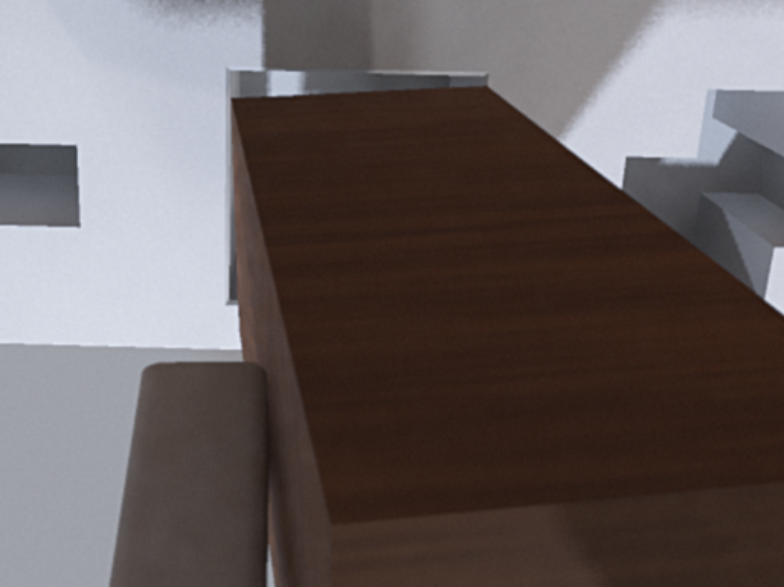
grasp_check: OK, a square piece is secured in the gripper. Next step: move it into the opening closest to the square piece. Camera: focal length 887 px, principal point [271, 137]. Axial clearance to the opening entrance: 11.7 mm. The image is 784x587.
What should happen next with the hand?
Swing the square piece's rear end 6° left and 4° to the near side, pivoting on its tip. Turn it 2° clockwise, as seen from its rear end. Shift the square piece 1.6 mm to the far side. Then slide it straight in.

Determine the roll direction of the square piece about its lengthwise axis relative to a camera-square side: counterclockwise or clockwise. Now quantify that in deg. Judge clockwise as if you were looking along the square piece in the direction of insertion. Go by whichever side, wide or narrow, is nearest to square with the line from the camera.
Clockwise, 25°

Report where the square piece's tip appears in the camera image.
[359, 211]

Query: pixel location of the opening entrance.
[351, 193]

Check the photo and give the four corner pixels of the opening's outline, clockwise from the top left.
[230, 70], [484, 76], [464, 308], [228, 301]

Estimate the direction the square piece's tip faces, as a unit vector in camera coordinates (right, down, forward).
[-0.11, -0.31, 0.94]

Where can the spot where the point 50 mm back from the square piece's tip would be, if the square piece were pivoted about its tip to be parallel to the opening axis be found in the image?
[412, 455]

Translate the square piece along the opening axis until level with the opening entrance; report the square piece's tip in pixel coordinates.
[352, 182]

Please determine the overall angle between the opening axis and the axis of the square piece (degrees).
8°
